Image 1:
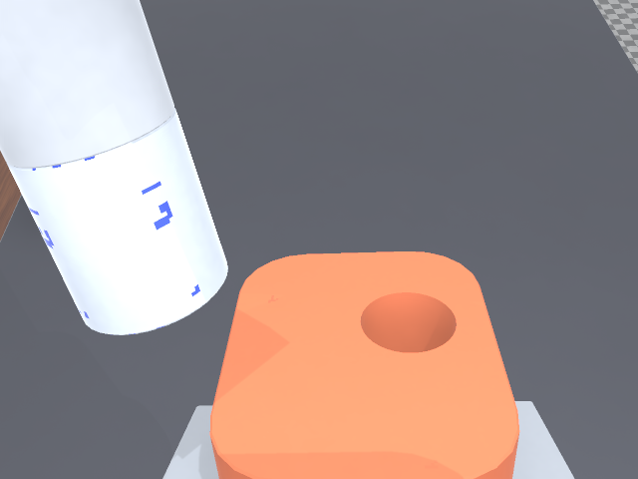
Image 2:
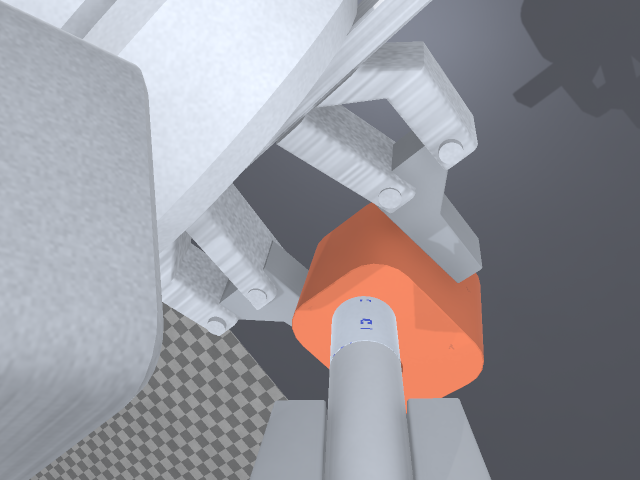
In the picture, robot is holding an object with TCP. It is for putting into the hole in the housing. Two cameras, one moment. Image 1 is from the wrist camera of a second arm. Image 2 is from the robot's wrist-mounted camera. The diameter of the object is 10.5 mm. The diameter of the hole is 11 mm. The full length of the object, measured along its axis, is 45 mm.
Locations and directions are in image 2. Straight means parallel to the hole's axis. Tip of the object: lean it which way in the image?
Right

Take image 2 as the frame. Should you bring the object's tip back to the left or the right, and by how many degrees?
The right, 7°

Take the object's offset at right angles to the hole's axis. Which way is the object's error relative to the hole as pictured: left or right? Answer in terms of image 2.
Left

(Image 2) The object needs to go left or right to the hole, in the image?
Right

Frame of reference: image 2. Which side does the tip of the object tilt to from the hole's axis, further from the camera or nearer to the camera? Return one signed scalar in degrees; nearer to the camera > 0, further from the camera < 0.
-6

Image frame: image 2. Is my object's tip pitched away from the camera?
Yes.

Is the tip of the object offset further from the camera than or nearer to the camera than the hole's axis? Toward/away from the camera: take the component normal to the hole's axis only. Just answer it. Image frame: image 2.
nearer

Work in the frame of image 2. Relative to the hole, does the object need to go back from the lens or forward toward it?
Back from the lens, 29.3 mm.
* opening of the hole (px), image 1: [408, 320]
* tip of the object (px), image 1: [157, 291]
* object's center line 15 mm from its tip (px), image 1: [74, 86]
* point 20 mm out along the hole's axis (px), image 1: [411, 162]
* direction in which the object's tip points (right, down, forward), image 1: [0.21, 0.85, 0.48]
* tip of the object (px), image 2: [363, 321]
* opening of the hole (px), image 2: [377, 367]
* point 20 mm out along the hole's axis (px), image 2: [366, 440]
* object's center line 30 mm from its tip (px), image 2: [368, 463]
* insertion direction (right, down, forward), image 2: [0.18, -0.53, 0.83]
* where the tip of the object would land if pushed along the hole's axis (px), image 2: [377, 251]
